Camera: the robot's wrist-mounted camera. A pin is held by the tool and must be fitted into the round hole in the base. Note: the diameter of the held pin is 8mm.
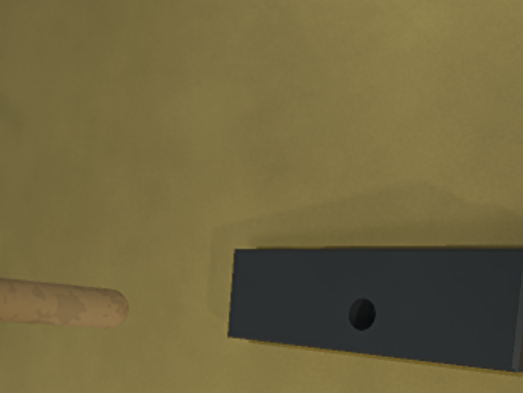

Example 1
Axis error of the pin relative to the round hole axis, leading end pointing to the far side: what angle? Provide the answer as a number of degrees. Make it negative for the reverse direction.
3
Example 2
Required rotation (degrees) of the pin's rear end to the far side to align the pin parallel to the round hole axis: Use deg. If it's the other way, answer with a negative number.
3
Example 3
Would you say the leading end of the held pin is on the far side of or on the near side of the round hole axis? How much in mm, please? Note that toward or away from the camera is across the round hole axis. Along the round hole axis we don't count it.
far side, 6.5 mm
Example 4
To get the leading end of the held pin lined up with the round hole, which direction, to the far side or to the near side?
near side
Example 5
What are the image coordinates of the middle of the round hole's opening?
(362, 314)
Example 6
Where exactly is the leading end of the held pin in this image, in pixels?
(123, 309)
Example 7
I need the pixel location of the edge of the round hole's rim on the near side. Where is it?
(375, 315)
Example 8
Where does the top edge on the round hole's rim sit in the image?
(363, 298)
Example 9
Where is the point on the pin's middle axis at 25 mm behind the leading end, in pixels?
(19, 301)
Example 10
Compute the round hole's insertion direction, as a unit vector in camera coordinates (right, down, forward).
[0.78, 0.00, 0.62]
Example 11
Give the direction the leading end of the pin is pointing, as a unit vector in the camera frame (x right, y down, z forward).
[0.75, 0.02, 0.66]
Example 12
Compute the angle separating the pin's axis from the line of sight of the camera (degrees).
51°
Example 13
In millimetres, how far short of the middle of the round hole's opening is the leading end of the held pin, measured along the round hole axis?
70.7 mm
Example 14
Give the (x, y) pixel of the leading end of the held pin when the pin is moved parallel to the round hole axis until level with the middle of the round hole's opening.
(340, 321)
